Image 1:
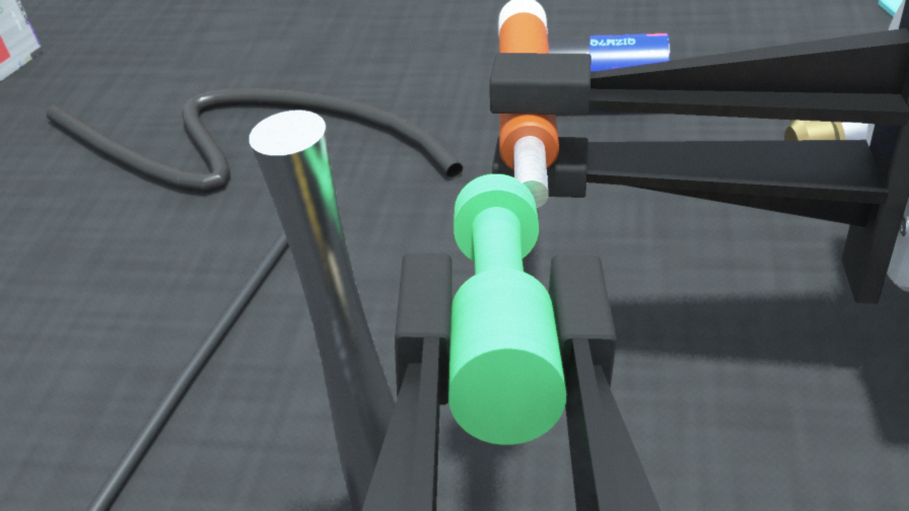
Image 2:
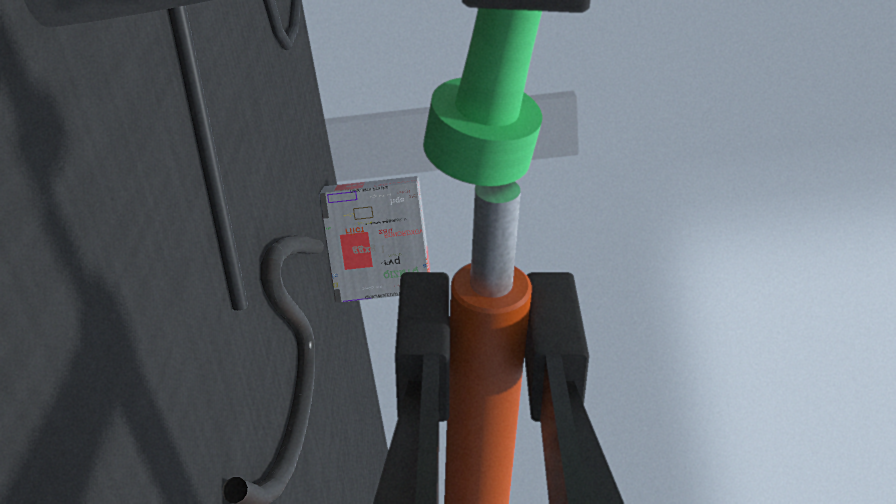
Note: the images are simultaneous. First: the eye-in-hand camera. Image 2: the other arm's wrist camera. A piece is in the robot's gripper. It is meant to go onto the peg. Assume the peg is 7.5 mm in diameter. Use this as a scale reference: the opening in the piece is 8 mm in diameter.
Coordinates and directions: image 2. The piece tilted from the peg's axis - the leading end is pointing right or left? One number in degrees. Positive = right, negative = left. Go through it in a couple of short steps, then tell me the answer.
Leading end at (476, 153)
20 mm back along its center line: (500, 48)
If it were straight, that would be at (481, 44)
The difference has a component of 19.3 px right
At about 6.47 px/mm, that's 19.3 / 6.47 = 3.0 mm
Its rear end leans asin(3.0 / 20) = 9° that way, so its leading end points left
So: -9
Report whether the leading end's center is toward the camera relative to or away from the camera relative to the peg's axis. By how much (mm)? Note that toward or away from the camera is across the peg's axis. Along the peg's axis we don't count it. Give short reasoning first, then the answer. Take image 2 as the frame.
Image 2: leading end at (476, 153), peg at (497, 189)
Image 1: leading end at (495, 211), peg at (531, 194)
Let g be the gap along the axis, d the offset away from image 2's camera, and s the offset to the right in image 2
s ≈ -3.8 mm
In image 2 it looks 5.8 mm out along the axis: 0.81 g + 0.58 d + 0.01 s = 5.8
In image 1 it looks -8.4 mm across the axis (right is positive): -0.99 d + 0.11 s = -8.4
Solving: g = 1.4 mm, d = 8.1 mm
So: 8.1 mm away
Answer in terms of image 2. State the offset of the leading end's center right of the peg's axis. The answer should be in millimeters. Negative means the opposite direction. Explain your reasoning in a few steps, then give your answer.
Leading end at (476, 153), peg at (497, 189)
Gap along the axis ≈ 1.5 mm
Pushed straight on, it lands at (476, 160)
Its miss has a component of 23.1 px left
Scale that way ≈ 6.02 px/mm
Offset = 23.1 / 6.02 = 3.8 mm
So: -3.8
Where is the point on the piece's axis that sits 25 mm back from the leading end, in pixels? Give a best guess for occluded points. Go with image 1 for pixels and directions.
(498, 263)
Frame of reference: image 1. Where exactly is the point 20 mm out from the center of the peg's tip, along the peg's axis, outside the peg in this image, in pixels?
(534, 246)
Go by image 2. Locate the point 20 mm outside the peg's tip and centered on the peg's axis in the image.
(505, 80)
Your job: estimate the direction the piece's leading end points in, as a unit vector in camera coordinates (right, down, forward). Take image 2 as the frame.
[-0.17, 0.74, 0.65]
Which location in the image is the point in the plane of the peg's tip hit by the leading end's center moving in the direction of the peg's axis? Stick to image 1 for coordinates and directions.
(495, 208)
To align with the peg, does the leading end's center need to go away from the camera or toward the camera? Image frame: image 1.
toward
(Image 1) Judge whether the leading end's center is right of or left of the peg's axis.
left
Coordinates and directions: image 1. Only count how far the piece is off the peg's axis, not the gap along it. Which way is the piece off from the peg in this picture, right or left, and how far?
Left, 8.2 mm
